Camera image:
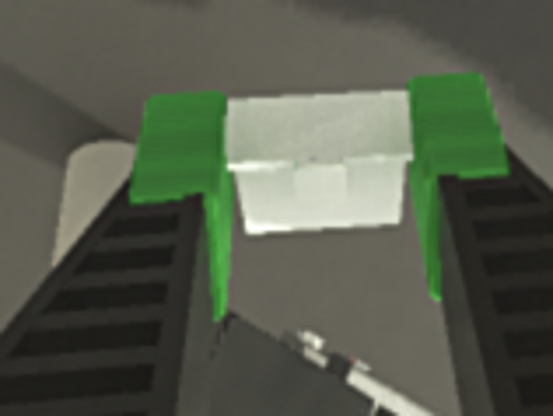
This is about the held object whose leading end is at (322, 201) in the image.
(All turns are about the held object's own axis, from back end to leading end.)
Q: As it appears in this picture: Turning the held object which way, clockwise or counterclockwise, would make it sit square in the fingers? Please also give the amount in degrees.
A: Counterclockwise, 1°
